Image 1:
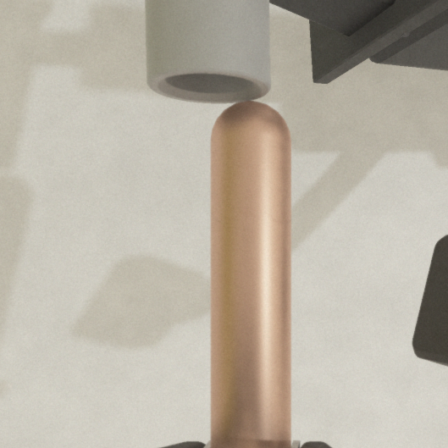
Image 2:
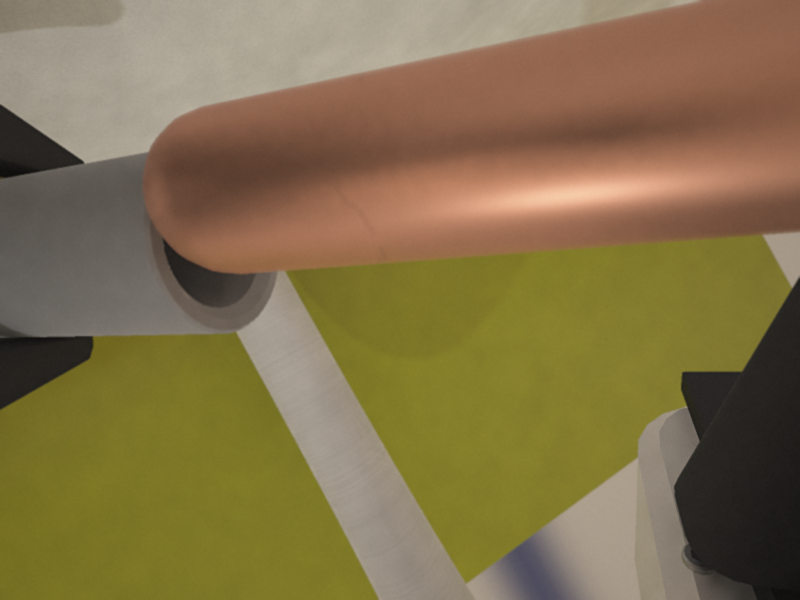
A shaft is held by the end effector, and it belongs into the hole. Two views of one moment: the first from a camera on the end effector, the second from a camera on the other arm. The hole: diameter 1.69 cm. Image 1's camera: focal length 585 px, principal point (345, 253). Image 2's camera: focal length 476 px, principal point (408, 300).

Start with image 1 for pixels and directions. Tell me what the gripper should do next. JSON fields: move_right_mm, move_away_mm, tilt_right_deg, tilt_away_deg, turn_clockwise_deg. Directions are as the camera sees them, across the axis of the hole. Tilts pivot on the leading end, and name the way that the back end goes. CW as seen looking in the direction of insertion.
{"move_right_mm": -8.0, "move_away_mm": -5.6, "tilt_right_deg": 1, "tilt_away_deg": 0, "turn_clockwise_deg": 0}
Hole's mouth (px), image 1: (210, 88)
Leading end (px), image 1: (251, 102)
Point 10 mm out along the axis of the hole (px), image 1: (211, 140)
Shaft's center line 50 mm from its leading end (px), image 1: (251, 346)
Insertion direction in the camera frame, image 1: [-0.02, -1.00, 0.00]
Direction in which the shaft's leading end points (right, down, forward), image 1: [0.00, -1.00, 0.00]
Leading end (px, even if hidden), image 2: (172, 201)
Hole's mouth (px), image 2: (226, 240)
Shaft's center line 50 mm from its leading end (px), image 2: (716, 125)
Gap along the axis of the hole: 1.1 mm
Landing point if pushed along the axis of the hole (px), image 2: (164, 202)
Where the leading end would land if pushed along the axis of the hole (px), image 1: (251, 97)

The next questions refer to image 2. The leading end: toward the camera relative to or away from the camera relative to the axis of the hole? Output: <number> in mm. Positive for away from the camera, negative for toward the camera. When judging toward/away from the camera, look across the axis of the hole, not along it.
-8.4
